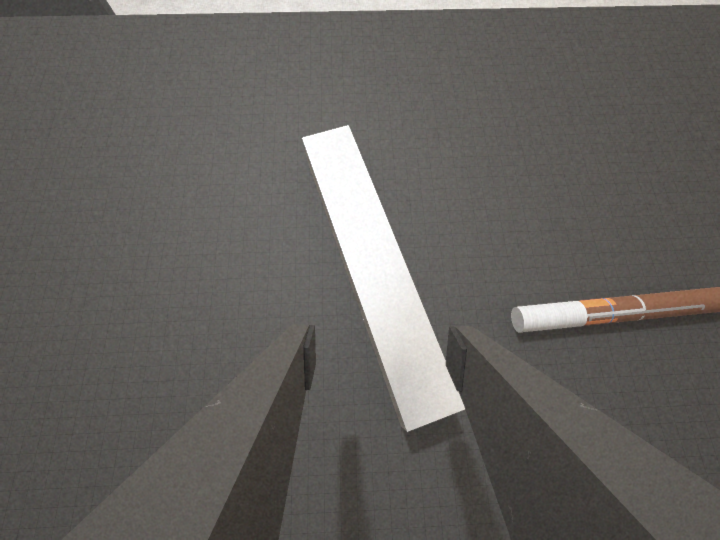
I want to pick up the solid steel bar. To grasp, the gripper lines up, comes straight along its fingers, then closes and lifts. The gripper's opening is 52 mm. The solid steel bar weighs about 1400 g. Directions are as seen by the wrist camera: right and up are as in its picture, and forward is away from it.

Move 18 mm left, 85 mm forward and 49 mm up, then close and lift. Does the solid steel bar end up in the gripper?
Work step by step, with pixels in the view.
Open fingertips: [303, 239] and [384, 241]
Their height above the table: 21 mm
Way in: a finger hits the solid steel bar at [388, 258].
Answer: No.

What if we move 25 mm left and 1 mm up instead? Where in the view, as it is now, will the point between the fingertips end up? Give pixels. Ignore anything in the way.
[318, 342]

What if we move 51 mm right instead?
[510, 345]

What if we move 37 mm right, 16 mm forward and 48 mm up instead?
[462, 228]

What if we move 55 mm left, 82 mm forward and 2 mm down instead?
[285, 320]
